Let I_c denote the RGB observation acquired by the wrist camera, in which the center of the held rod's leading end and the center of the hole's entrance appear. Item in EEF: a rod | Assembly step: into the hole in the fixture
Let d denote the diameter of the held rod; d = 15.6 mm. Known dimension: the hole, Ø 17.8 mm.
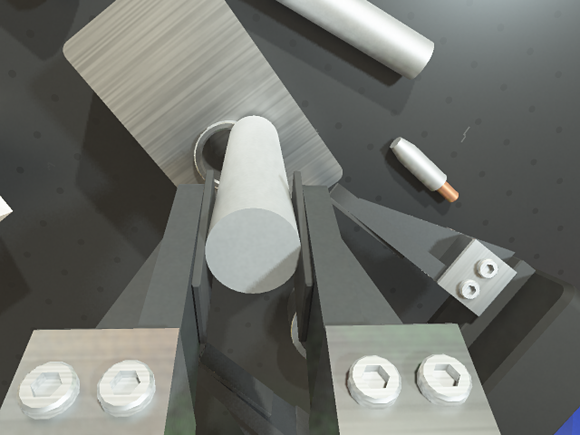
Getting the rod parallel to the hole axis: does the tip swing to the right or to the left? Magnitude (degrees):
left, 1°

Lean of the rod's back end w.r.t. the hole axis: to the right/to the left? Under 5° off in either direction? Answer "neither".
neither

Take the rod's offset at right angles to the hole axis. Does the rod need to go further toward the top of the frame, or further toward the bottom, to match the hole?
Further toward the bottom

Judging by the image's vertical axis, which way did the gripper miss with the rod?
Up

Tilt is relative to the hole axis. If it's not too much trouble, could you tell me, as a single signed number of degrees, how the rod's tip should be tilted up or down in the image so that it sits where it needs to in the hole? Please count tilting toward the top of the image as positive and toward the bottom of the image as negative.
-3°

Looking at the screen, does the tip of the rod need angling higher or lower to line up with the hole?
Lower
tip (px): [253, 140]
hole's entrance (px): [229, 157]
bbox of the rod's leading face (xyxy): [229, 115, 278, 164]
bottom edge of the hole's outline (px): [230, 184]
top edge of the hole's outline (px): [228, 129]
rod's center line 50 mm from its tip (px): [253, 194]
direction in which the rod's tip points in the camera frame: [-0.07, -0.39, 0.92]
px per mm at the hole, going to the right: 3.1
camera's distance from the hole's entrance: 15.2 cm
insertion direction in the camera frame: [-0.09, -0.33, 0.94]

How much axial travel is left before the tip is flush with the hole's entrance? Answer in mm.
Can't tell exactly from nearly end-on: about 0 to 3 mm. A side view would settle it.
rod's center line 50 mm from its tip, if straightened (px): [257, 181]
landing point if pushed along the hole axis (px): [253, 140]
